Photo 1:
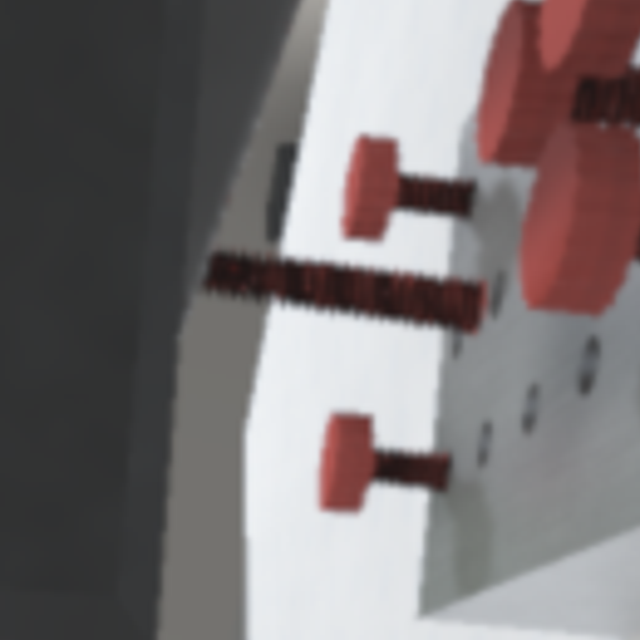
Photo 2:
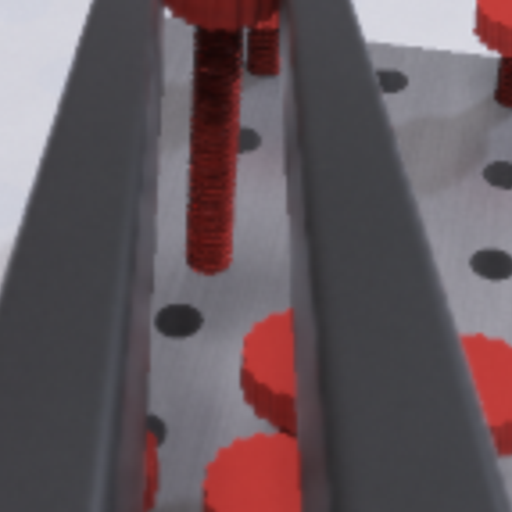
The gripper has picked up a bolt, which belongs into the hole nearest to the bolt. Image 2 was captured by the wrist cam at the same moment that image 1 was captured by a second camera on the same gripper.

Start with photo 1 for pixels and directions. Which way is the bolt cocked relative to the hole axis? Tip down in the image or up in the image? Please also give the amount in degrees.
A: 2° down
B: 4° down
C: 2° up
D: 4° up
A

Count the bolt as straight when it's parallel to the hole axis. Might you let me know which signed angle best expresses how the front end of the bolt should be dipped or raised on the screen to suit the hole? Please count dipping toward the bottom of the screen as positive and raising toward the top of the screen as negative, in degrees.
-2°

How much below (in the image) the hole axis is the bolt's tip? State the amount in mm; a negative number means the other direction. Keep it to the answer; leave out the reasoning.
-3.9
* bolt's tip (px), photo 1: (480, 308)
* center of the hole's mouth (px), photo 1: (588, 366)
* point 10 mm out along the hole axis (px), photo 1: (477, 354)
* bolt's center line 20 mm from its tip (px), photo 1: (253, 277)
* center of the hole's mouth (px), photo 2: (178, 320)
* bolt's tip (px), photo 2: (208, 261)
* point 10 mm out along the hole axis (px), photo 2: (177, 250)
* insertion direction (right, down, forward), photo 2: [0.00, 0.86, 0.52]
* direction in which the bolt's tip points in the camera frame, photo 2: [-0.04, 0.86, 0.51]
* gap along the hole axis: 10.4 mm
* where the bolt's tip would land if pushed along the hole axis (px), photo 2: (208, 334)
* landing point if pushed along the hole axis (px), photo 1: (597, 320)

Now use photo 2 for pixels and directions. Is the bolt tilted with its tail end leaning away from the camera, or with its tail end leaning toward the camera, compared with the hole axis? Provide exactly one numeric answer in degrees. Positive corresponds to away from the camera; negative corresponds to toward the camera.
1
